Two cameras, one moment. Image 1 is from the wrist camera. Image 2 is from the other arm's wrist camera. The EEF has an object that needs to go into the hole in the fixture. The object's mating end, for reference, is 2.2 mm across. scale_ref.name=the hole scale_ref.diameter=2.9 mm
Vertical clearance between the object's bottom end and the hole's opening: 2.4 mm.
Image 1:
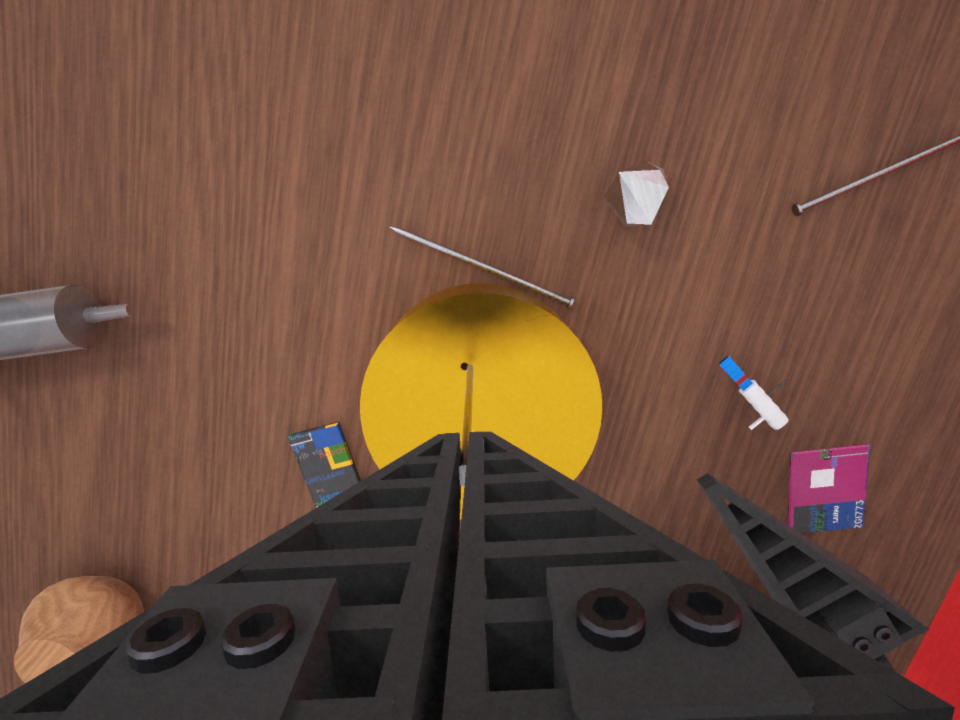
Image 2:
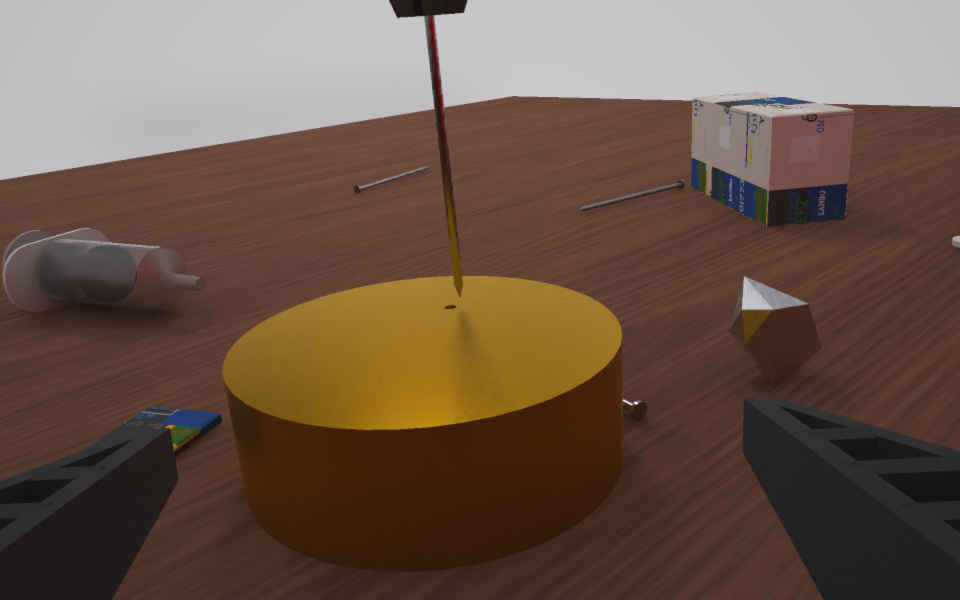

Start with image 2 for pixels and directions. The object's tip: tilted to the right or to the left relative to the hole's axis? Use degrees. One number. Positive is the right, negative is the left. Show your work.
Tip at (460, 297)
50 mm back along its center line: (437, 88)
If it were straight, that would be at (442, 87)
The difference has a component of 5.9 px to the left
At about 4.47 px/mm, that's 5.9 / 4.47 = 1.3 mm
Its rear end leans asin(1.3 / 50) = 1° that way, so its tip points to the right
So: 1
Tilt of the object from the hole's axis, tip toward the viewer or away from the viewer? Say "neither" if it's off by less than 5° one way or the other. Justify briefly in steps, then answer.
If it were straight, the object would be seen about 71° from end-on
It's seen about 69° from end-on
Its rear end leans 71 - 69 = 2° toward the viewer, so its tip points away from the viewer
So: neither
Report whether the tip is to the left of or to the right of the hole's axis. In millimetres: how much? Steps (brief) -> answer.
Tip at (460, 297), hole at (450, 307)
Gap along the axis ≈ 2.4 mm
Pushed straight in, it lands at (460, 306)
Its miss has a component of 10.5 px to the right
Scale that way ≈ 4.07 px/mm
Offset = 10.5 / 4.07 = 2.6 mm
So: right, 2.6 mm
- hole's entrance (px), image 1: (464, 366)
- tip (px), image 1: (470, 364)
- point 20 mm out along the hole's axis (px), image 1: (462, 383)
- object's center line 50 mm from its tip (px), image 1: (467, 423)
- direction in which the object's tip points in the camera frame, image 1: [0.00, -0.30, 0.95]
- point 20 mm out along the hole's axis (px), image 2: (443, 228)
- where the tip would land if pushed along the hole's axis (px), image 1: (470, 362)
